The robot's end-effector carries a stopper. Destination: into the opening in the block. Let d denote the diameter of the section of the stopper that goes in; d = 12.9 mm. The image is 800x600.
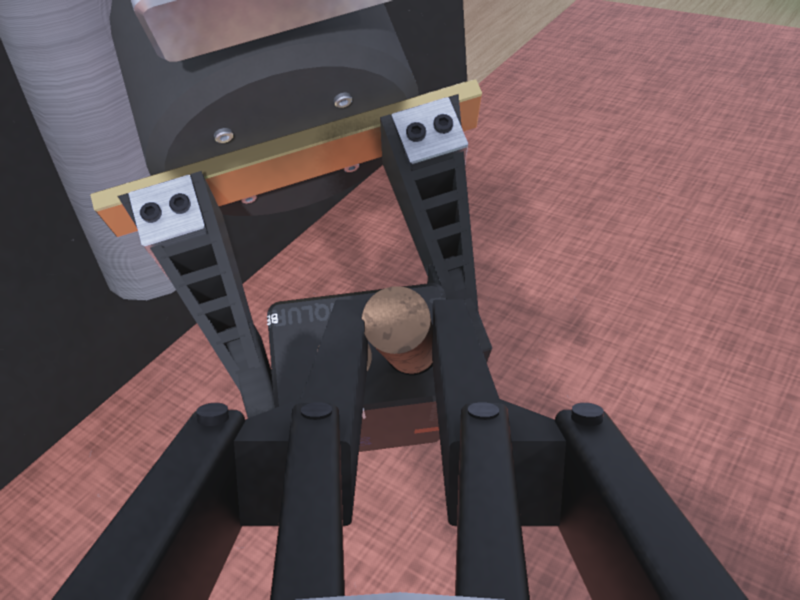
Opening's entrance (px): (411, 348)
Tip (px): (411, 348)
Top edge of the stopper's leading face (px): (411, 323)
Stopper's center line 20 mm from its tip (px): (403, 332)
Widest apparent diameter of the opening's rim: 55 px
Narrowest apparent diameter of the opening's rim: 53 px
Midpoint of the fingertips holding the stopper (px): (399, 330)
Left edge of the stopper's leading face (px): (386, 348)
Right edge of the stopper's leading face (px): (436, 347)
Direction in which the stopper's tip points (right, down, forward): [0.11, 0.23, 0.97]
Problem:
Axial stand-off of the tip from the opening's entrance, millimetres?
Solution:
Can't tell exactly when looking along the axis: roughly 0 to 19 mm. A look from the side would help.
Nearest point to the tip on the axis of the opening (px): (412, 341)
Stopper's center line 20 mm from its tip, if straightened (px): (412, 326)
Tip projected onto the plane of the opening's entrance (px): (411, 354)
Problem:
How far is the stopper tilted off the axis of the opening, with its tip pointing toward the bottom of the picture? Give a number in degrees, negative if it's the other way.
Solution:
-4
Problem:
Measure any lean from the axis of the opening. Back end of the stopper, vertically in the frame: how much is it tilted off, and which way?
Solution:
4°, down
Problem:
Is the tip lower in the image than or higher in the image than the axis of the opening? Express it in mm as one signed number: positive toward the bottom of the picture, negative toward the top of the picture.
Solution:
1.7
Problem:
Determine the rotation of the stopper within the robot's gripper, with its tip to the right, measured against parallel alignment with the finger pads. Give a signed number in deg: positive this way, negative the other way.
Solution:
6
